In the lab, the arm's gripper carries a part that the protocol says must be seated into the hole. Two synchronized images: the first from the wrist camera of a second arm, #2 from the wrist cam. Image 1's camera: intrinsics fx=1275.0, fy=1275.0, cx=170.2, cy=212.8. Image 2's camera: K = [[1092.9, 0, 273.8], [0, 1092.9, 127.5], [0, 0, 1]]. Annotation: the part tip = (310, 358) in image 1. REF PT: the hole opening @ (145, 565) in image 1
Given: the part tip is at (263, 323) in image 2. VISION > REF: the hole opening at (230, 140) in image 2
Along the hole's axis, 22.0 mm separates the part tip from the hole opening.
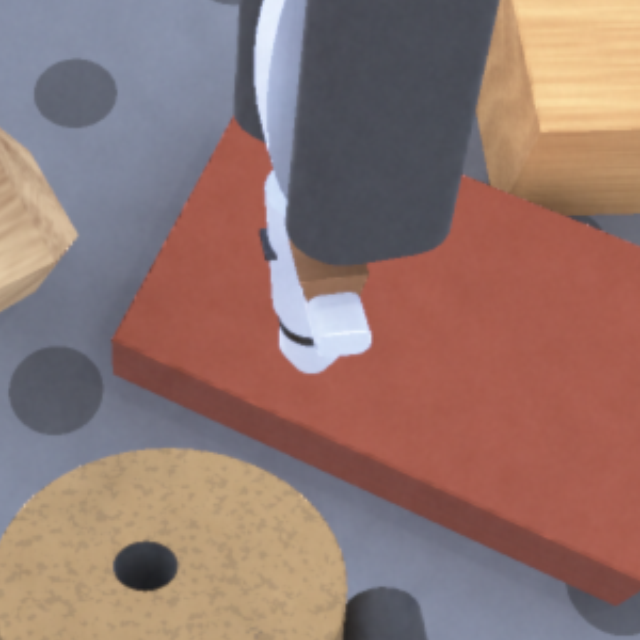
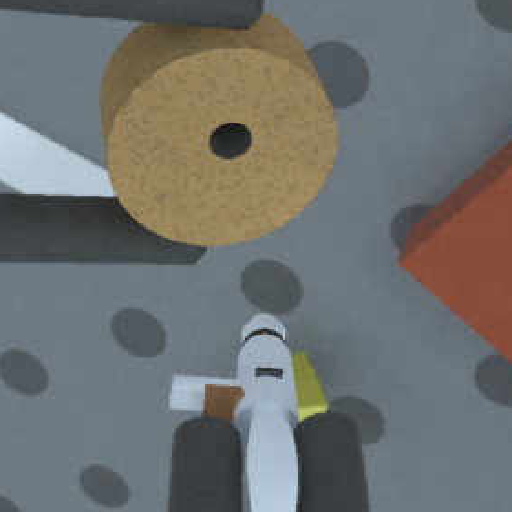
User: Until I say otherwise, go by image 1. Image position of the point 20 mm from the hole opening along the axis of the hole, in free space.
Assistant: (143, 405)
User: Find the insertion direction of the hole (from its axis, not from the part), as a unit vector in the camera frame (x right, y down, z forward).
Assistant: [0.00, 0.84, 0.54]
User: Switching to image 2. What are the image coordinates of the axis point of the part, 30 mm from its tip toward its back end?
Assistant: (268, 489)
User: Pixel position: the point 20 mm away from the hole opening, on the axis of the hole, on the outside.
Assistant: (256, 223)
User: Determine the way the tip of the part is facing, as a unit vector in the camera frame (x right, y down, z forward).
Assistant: [-0.03, -0.45, 0.89]
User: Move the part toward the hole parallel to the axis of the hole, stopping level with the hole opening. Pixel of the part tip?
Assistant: (236, 225)
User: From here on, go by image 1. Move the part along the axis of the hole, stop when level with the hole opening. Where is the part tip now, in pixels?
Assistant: (297, 535)
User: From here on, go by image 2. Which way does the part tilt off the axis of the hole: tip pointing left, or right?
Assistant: Right
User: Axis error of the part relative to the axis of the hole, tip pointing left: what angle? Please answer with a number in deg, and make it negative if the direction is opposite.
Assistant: -8
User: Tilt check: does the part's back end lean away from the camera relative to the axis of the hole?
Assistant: No
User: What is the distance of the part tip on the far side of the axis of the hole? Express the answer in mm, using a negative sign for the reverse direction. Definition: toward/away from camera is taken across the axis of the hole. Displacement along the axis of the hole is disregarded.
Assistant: 15.1
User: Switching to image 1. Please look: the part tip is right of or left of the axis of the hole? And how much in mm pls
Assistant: Right, 14.6 mm
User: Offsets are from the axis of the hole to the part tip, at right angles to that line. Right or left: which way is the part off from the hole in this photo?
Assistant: It's off to the right.
